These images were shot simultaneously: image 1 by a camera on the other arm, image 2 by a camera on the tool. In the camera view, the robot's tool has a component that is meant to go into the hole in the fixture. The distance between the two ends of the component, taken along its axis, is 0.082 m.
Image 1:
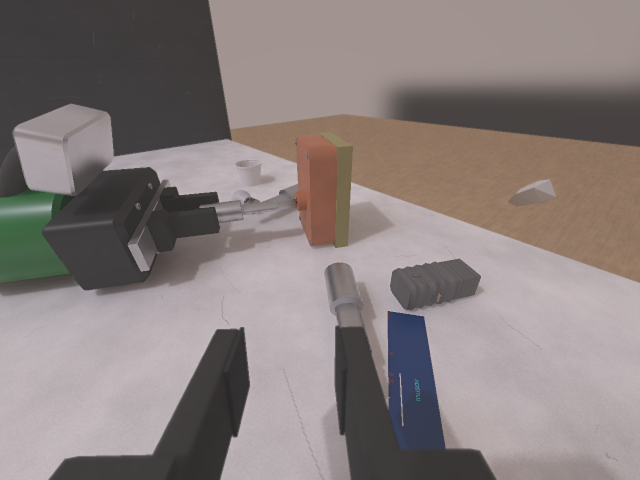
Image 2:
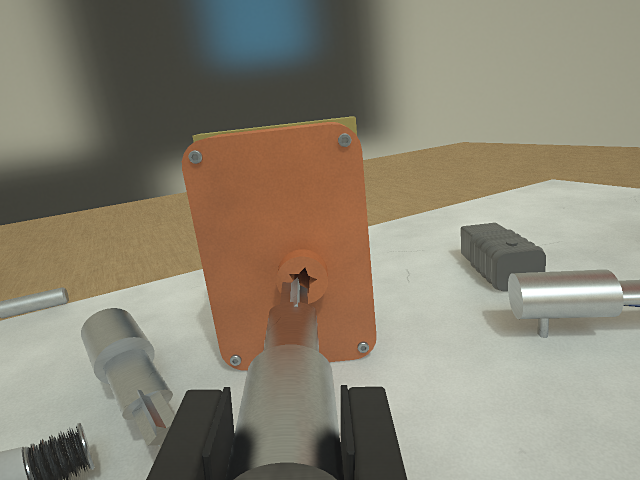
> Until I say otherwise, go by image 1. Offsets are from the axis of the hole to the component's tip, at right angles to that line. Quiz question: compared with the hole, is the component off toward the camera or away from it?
Away from it

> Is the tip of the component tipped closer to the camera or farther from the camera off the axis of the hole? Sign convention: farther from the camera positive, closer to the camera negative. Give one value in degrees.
1

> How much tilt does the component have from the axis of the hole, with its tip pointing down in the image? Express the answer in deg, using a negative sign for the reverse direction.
-1

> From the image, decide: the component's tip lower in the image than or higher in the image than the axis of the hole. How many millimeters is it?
lower, 0.8 mm

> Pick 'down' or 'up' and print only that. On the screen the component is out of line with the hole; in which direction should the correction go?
up
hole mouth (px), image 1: (296, 201)
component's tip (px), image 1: (295, 202)
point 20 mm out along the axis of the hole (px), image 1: (274, 203)
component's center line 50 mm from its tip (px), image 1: (240, 210)
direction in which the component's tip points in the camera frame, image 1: [0.97, -0.16, 0.19]
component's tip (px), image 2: (293, 288)
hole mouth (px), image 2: (302, 280)
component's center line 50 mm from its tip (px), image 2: (289, 379)
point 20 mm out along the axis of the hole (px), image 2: (300, 307)
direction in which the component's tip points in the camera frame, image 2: [-0.04, -0.31, 0.95]
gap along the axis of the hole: 0.6 mm
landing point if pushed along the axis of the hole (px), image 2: (293, 288)
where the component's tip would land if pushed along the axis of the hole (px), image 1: (296, 202)
